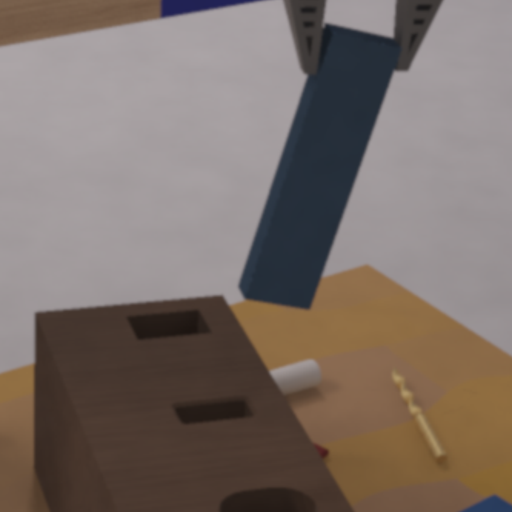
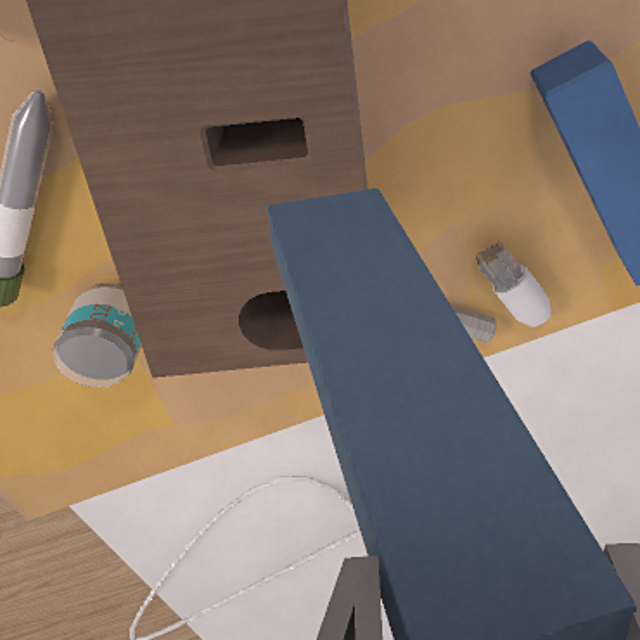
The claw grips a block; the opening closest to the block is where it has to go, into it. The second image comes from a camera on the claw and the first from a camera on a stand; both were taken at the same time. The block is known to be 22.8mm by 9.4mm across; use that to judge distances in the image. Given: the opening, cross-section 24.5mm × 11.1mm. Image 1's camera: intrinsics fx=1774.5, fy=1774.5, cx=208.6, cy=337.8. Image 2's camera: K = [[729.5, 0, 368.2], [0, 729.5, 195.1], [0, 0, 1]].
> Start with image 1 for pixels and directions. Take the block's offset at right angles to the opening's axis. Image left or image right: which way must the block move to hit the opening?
Image left
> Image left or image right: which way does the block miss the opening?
Image right
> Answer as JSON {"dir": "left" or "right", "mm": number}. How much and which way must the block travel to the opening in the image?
{"dir": "left", "mm": 16.4}
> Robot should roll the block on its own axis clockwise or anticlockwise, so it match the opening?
anticlockwise
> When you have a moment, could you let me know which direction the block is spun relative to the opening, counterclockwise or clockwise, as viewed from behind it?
Clockwise
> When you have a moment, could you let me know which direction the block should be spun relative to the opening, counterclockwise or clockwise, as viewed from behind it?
Counterclockwise
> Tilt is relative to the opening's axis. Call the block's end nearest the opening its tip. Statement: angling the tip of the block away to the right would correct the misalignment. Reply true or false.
true
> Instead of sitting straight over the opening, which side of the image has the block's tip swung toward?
Left
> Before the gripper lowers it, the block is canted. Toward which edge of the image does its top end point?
Right
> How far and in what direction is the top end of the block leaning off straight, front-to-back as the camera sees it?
5° away from the camera
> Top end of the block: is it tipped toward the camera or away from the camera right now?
away
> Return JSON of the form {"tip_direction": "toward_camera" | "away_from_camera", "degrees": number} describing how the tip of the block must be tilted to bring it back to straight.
{"tip_direction": "away_from_camera", "degrees": 5}
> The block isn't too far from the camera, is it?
Yes, it is.
